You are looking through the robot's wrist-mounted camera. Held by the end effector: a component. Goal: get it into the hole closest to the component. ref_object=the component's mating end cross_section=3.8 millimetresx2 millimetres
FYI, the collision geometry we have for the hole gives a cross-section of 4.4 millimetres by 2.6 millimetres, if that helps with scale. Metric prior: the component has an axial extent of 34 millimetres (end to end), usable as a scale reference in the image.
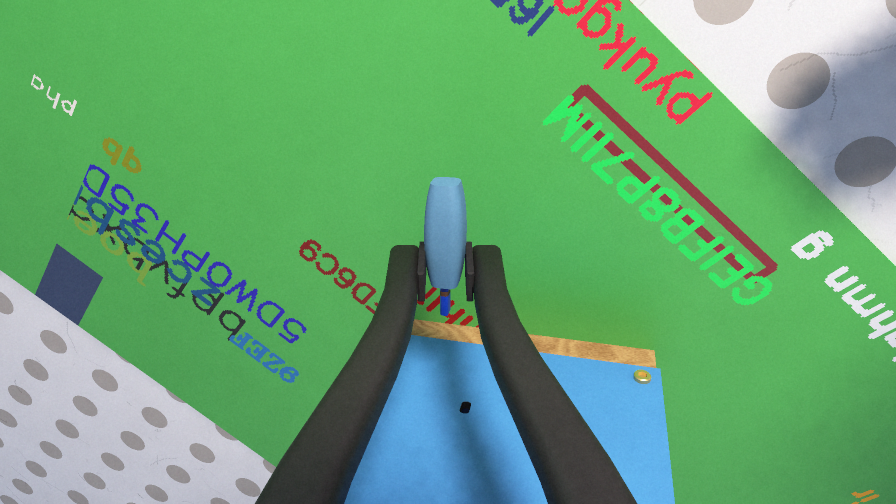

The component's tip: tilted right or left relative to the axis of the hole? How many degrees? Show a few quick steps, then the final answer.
Tip at (445,312)
30 mm back along its center line: (445,197)
If it were straight, that would be at (441,202)
The difference has a component of 3.9 px right
At about 4.46 px/mm, that's 3.9 / 4.46 = 0.9 mm
Its back end leans asin(0.9 / 30) = 2° that way, so its tip points left
Answer: Left, 2°
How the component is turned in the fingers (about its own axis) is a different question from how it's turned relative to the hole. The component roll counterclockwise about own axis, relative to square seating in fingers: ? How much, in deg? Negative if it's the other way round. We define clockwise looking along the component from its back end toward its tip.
-13
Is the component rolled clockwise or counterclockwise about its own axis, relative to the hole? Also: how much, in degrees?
Counterclockwise, 1°
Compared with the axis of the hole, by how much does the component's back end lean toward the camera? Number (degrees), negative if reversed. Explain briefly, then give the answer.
If it were straight, the component would be seen about 54° from end-on
It's seen about 59° from end-on
Its back end leans 59 - 54 = 5° away from the camera, so its tip points toward the camera
Answer: -5
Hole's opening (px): (465,407)
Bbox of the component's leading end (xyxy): [440, 308, 450, 316]
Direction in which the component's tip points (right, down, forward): [-0.01, 0.91, 0.42]
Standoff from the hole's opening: 33.2 mm
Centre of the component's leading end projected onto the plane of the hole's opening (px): (448,409)
